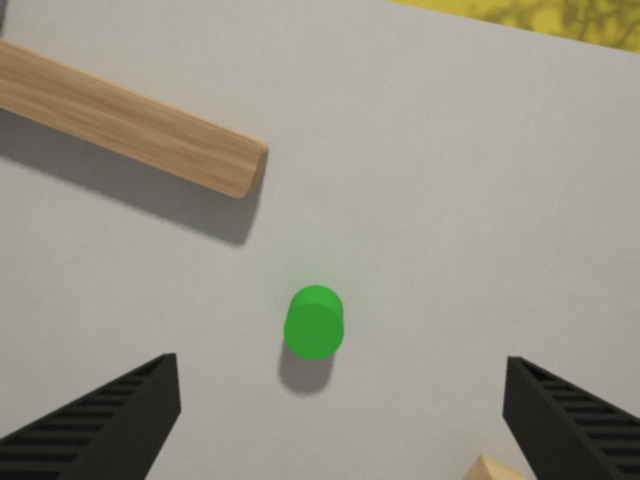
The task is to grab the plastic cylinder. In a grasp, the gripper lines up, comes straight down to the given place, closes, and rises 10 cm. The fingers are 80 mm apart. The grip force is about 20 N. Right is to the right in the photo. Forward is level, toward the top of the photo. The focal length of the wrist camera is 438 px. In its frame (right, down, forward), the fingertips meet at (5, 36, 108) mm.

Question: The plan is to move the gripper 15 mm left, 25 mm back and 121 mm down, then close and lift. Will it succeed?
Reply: Yes.

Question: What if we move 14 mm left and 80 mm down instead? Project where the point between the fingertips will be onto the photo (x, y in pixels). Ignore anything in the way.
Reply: (305, 282)

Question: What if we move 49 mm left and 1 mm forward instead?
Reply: (143, 377)

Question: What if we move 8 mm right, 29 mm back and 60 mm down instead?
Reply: (359, 370)

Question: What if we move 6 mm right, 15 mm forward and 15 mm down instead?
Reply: (360, 304)

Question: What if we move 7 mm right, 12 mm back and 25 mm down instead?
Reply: (360, 375)
